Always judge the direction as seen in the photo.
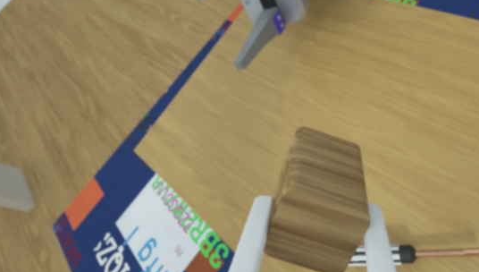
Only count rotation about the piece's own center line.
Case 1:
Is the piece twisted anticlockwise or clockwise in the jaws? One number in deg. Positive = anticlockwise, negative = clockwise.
-17.4
